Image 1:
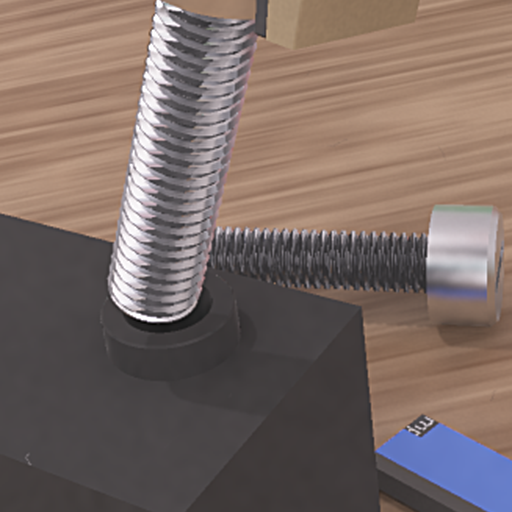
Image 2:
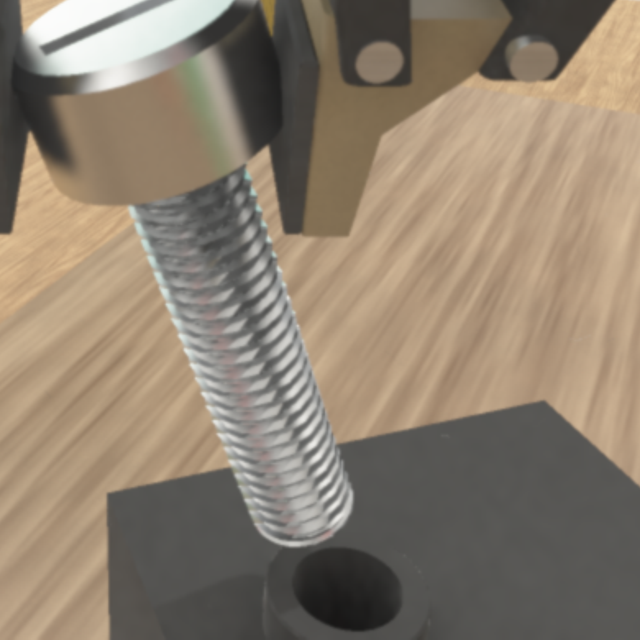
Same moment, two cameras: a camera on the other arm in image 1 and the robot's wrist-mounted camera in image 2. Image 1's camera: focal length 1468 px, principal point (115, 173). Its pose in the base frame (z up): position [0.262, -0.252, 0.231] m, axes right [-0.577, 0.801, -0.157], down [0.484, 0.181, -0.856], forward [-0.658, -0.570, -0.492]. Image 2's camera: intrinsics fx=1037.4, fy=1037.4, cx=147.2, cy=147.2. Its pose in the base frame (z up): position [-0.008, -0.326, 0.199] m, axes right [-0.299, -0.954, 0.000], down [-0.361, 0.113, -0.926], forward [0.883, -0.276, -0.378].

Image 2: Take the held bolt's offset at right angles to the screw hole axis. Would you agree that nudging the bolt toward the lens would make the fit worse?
No
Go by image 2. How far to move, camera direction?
5 mm toward the camera.
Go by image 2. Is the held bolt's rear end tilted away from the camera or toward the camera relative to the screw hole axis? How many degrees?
toward, 10.4°
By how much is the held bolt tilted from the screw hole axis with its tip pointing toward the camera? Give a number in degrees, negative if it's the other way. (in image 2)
-10.4
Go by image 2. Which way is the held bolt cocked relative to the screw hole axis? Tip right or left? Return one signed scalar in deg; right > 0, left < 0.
+16.3
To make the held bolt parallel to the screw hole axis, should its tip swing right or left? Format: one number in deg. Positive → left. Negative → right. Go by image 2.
+16.3
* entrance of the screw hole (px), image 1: (167, 305)
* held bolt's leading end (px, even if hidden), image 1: (152, 292)
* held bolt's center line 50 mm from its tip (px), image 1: (199, 56)
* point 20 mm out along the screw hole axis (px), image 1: (151, 211)
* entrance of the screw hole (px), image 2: (347, 587)
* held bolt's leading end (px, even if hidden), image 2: (302, 507)
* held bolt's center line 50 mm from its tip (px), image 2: (208, 245)
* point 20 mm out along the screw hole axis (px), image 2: (357, 478)
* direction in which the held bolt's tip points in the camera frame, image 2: [0.31, 0.83, 0.46]
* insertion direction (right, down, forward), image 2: [0.00, 0.93, 0.38]
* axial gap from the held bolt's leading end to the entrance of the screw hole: 9 mm
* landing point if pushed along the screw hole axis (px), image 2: (299, 554)
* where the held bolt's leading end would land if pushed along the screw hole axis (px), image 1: (160, 335)
